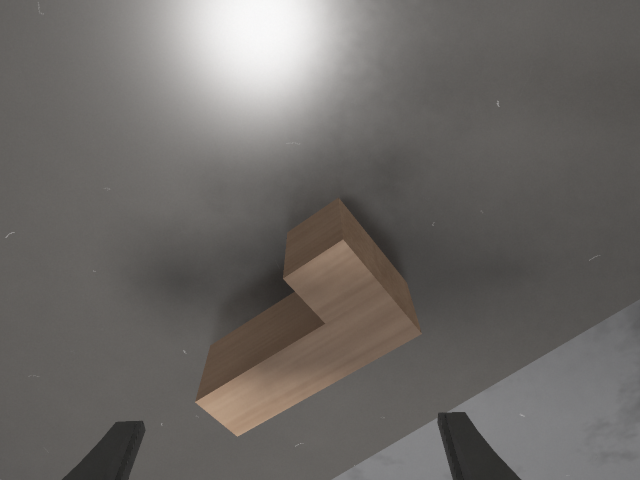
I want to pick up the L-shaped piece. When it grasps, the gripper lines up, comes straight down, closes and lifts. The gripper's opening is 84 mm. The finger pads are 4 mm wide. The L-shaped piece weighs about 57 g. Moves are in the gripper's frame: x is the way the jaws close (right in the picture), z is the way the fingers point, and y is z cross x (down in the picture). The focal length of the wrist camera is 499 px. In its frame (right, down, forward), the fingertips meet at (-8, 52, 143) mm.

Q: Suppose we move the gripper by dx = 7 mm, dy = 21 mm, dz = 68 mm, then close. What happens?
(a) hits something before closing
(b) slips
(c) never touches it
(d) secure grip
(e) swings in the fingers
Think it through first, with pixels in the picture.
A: Open fingertips: (217, 328) and (414, 323)
Their height above the table: 7 mm
Way in: clear.
The fingers overlap it by 27 mm from their tips.
Width at the pads: 57 mm
Once gripped, the pads press on it about 10° from head-on.
Weight: about 57 g
Center of mass: (310, 324), 9 mm horizontally from the middle of where it's gripped
The pads can hold that.
Answer: d

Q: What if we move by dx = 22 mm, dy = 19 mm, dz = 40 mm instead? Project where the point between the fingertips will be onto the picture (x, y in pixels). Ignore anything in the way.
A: (356, 370)

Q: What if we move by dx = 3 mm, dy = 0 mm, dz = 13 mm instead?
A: (303, 386)

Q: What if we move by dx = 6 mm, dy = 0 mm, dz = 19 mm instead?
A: (313, 372)

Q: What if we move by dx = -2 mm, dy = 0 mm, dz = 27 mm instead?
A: (288, 356)

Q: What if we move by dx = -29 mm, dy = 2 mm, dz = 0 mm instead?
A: (192, 428)

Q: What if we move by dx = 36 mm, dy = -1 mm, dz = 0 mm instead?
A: (417, 413)

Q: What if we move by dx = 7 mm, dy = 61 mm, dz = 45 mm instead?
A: (318, 436)
